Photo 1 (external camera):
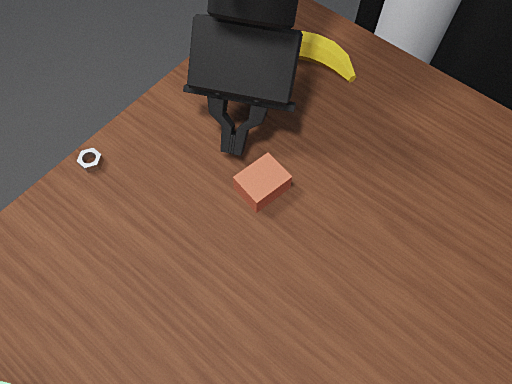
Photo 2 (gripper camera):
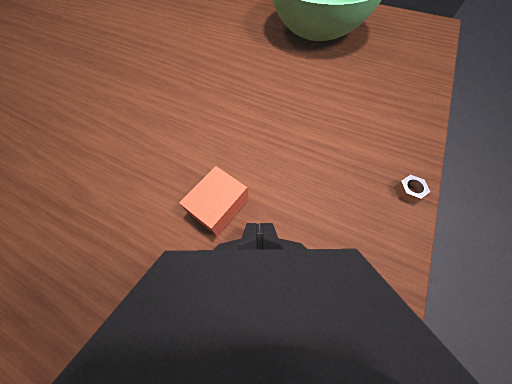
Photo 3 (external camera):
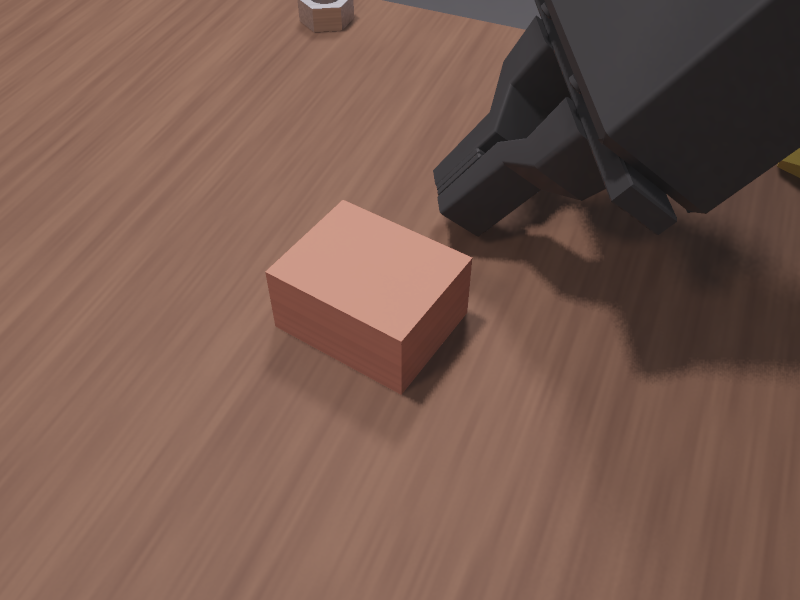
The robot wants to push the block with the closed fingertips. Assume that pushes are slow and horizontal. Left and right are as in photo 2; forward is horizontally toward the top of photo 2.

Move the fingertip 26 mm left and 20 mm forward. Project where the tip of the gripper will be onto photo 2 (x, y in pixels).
[227, 208]

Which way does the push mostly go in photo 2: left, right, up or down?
left

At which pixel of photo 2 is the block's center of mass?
[216, 200]

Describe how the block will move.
It slides along with almost no turn.

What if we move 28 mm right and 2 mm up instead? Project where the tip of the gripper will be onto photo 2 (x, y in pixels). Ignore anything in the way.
[298, 231]
